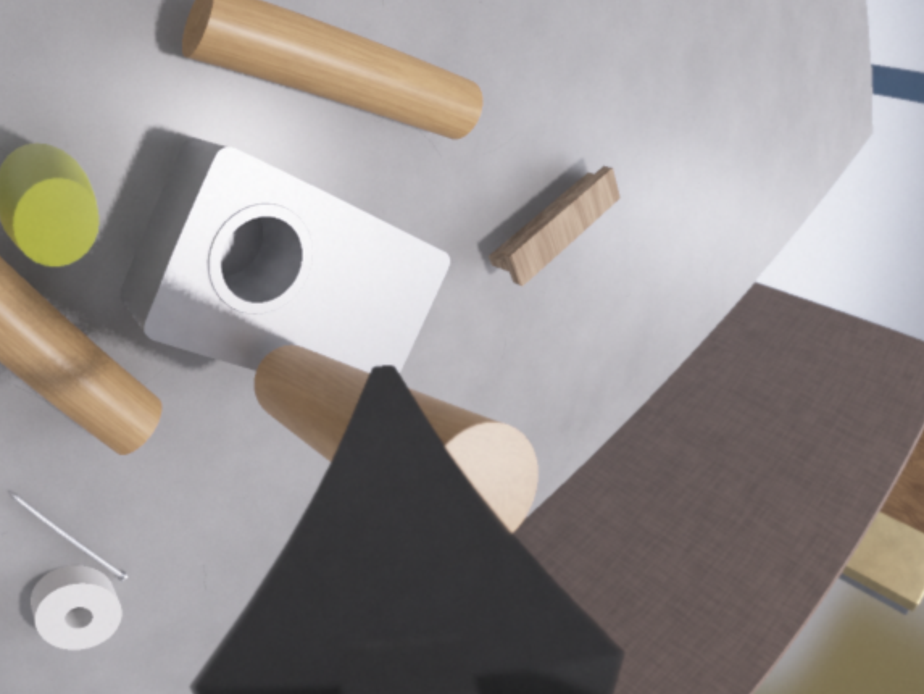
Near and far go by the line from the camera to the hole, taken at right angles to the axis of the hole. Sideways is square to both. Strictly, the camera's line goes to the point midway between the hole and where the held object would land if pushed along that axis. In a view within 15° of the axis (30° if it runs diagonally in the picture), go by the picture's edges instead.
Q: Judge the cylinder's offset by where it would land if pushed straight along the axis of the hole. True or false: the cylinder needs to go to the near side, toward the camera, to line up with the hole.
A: True
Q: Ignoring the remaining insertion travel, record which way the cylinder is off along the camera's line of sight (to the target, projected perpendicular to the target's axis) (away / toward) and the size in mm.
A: Away, 31.5 mm
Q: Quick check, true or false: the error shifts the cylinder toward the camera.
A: False
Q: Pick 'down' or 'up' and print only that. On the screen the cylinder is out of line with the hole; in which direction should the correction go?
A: up
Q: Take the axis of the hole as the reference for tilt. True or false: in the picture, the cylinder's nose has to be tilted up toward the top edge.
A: True
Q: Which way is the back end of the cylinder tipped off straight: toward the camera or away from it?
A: The back end is tipped toward the camera.
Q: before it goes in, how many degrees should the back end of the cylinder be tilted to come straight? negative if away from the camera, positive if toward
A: -15°
